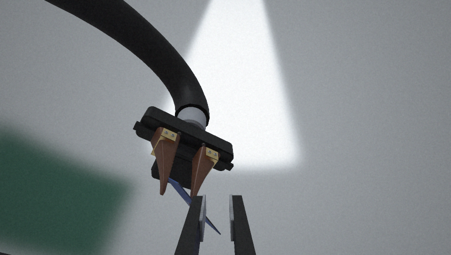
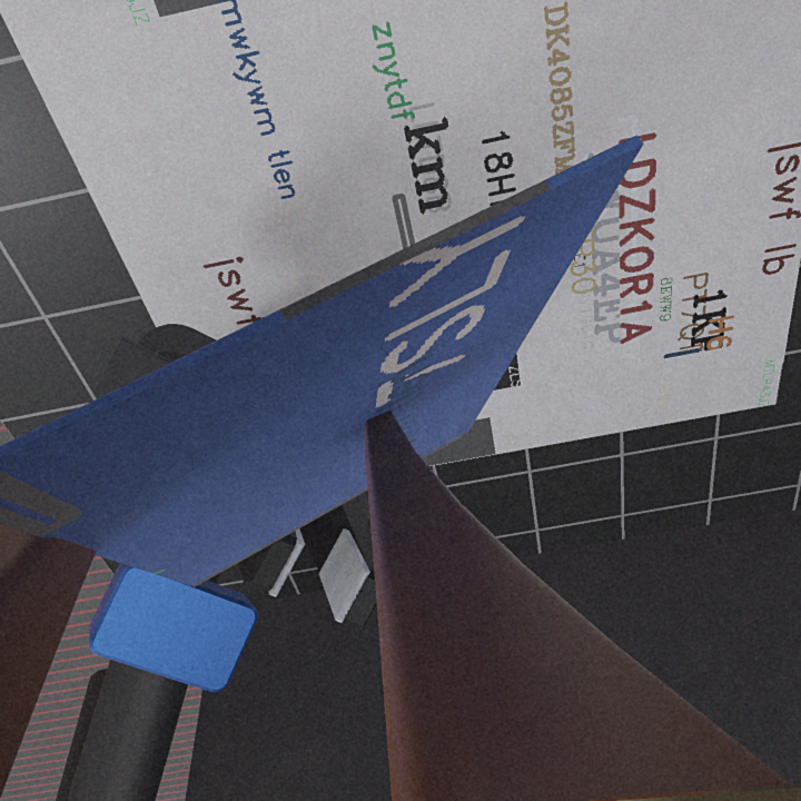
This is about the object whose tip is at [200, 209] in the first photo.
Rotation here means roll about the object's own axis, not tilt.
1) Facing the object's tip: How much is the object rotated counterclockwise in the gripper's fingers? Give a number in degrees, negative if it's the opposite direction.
-27.6

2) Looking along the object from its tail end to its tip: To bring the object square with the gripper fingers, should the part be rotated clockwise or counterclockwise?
Clockwise

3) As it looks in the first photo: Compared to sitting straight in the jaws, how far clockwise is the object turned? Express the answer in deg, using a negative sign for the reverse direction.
27.6

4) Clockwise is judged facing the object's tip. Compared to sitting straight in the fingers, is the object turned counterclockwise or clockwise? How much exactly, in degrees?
Clockwise, 27.6 degrees
